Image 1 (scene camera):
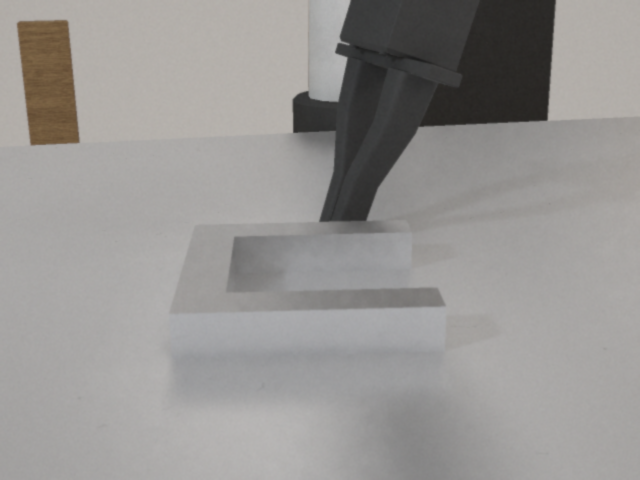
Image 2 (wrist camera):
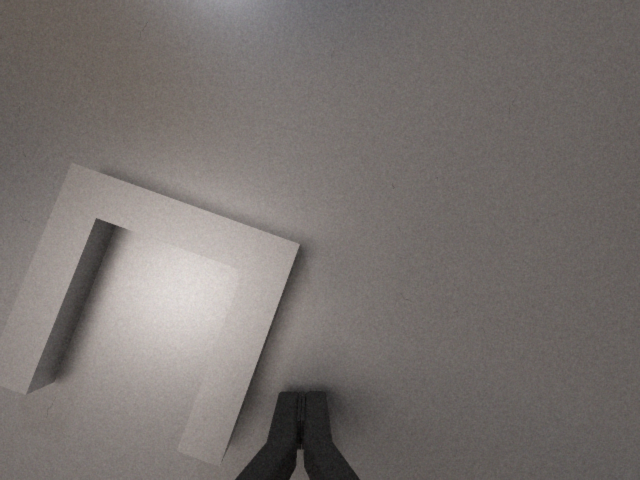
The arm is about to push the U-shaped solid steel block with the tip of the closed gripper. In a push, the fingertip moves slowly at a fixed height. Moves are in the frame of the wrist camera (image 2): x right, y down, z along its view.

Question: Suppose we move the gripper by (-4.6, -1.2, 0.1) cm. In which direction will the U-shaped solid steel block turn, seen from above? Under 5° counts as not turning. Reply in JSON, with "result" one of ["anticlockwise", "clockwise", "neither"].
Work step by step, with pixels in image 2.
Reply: The push goes from (302, 405) to (202, 378).
In image 2, it goes mostly left.
The center of mass is at (160, 287). Projected to the push's height, it's at (165, 286).
The push's line passes below the center of mass.
Pushing left, below the center of mass, turns it clockwise.
Answer: {"result": "clockwise"}
